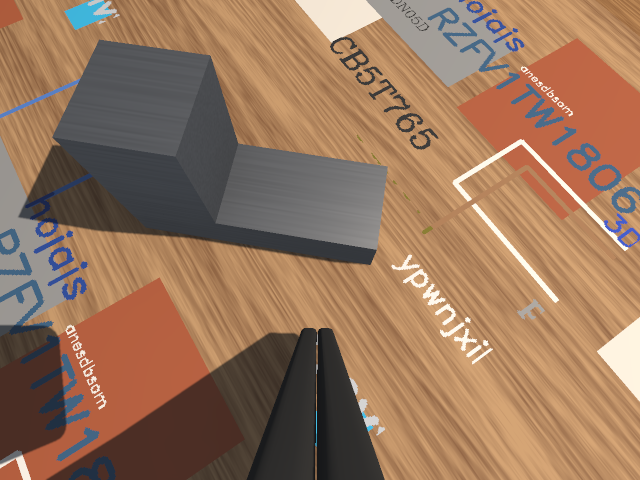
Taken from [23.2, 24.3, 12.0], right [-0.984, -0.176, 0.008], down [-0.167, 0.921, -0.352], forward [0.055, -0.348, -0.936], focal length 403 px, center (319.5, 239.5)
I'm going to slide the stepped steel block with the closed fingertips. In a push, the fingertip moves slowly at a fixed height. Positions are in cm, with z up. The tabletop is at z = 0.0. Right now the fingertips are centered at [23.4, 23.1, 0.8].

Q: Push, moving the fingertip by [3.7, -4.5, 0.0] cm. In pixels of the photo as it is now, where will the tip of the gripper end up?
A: [225, 178]

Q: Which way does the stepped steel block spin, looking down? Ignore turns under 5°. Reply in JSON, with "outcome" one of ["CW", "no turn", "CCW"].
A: {"outcome": "CCW"}
